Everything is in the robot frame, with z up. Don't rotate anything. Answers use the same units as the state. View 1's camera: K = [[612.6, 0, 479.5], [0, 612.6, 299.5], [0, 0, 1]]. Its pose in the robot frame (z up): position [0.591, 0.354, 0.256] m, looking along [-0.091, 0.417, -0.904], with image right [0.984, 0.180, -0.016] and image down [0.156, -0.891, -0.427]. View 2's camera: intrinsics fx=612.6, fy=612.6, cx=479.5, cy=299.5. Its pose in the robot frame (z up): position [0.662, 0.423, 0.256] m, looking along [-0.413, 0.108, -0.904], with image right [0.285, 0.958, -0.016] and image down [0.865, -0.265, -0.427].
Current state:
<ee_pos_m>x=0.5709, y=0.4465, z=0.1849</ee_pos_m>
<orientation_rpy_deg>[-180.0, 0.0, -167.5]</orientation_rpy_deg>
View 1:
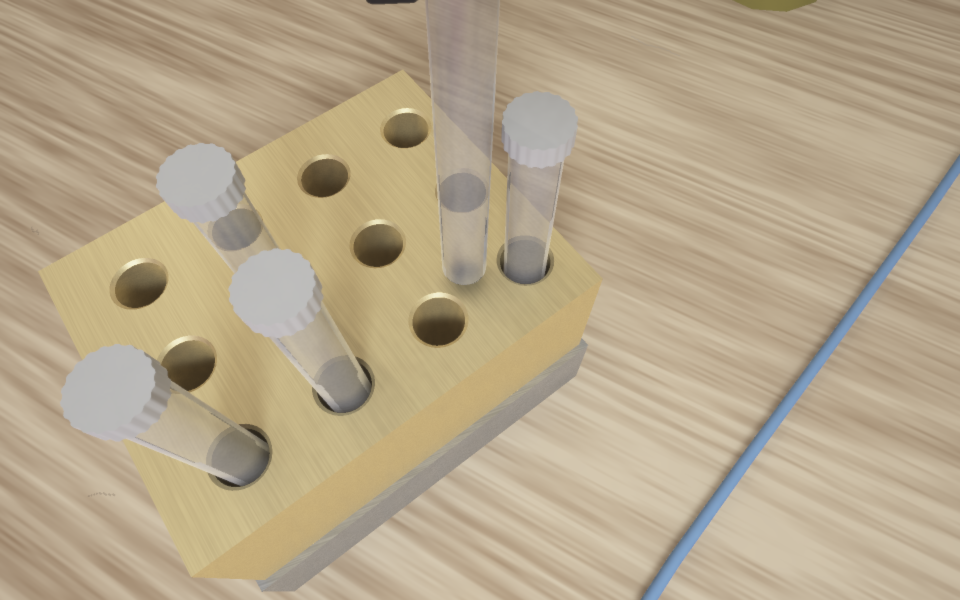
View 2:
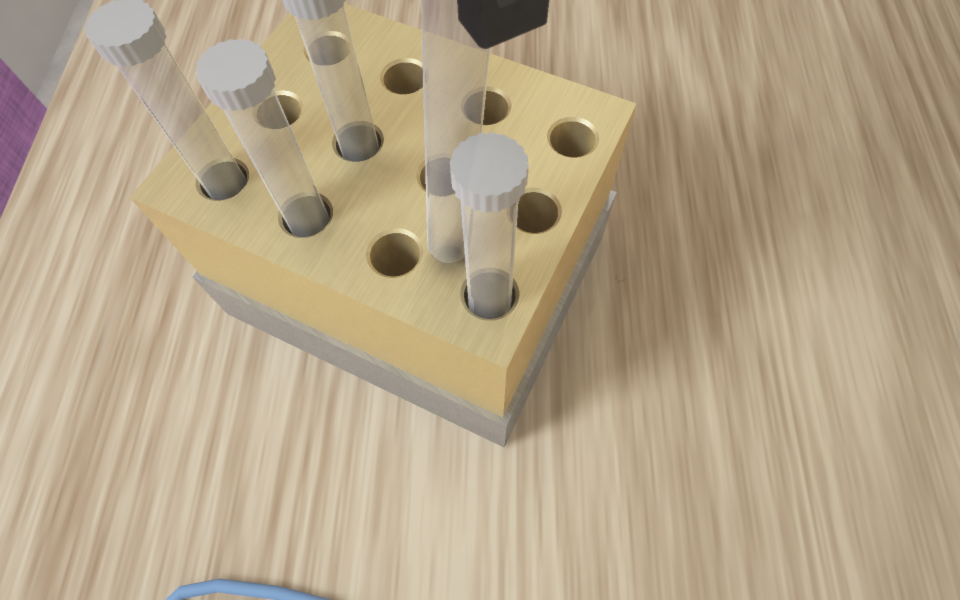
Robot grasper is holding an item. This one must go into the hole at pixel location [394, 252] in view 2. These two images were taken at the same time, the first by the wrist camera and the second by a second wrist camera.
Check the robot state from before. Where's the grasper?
x=0.5709, y=0.4465, z=0.1849
